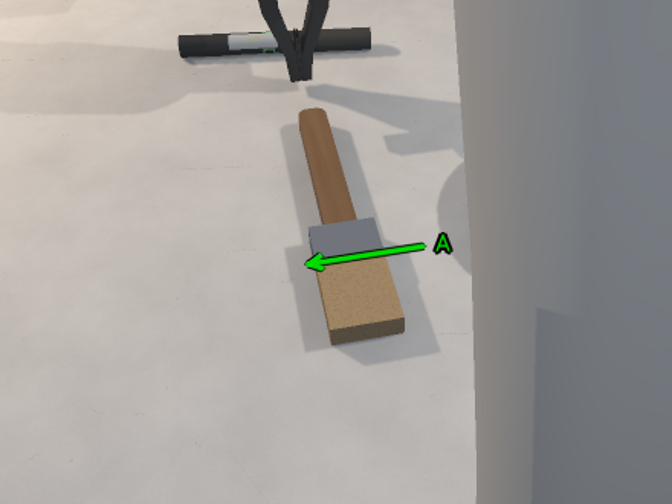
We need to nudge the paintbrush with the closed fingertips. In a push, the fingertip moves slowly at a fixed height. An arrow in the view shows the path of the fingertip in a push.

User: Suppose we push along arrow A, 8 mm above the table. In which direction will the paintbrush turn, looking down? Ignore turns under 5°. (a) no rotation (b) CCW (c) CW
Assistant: c
